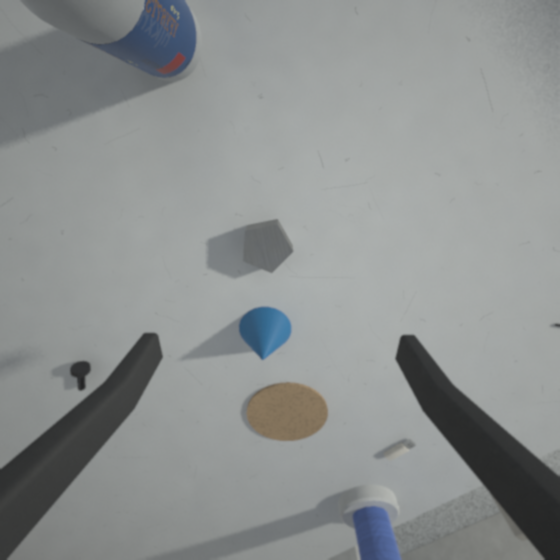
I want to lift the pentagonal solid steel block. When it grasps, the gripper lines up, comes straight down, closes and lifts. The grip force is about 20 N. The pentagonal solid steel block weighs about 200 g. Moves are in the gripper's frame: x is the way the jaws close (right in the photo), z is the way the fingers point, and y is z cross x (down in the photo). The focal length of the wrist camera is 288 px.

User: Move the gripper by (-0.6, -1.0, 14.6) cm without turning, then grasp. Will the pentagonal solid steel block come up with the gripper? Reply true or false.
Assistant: true

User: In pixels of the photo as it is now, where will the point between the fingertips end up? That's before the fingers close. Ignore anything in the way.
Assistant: (273, 232)

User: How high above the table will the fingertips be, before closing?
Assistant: 0.5 cm
